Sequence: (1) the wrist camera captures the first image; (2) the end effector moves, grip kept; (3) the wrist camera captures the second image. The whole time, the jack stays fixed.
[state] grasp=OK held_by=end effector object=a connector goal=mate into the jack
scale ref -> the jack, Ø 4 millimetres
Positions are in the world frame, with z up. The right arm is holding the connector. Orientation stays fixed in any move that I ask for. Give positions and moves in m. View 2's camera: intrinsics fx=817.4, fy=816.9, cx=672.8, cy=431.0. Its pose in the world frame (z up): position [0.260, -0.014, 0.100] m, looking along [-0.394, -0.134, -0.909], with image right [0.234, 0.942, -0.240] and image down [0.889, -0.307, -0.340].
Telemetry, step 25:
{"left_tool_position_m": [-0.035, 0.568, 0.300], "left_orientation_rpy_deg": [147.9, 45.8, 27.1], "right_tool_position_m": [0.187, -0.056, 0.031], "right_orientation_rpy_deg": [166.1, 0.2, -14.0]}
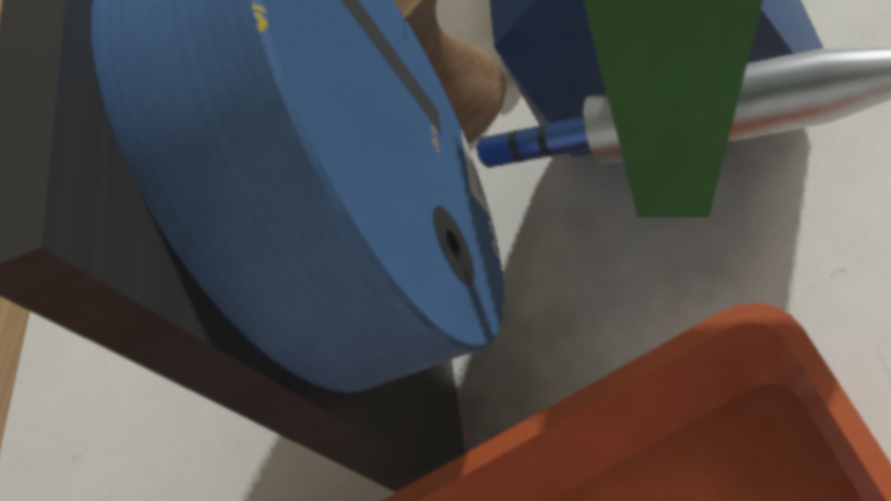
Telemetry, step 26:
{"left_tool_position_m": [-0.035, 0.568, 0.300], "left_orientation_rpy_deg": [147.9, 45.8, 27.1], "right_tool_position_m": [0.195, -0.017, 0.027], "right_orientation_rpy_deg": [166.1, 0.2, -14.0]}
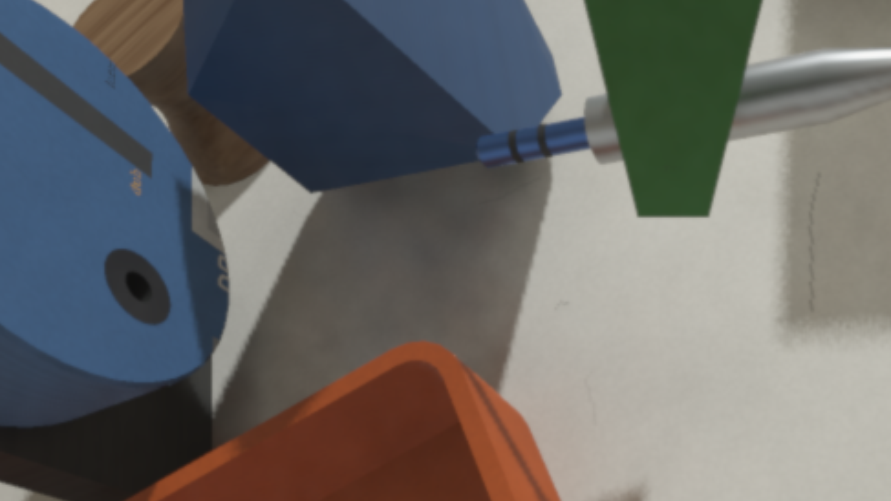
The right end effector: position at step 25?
[0.187, -0.056, 0.031]

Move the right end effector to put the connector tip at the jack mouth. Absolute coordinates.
[0.195, -0.064, 0.026]
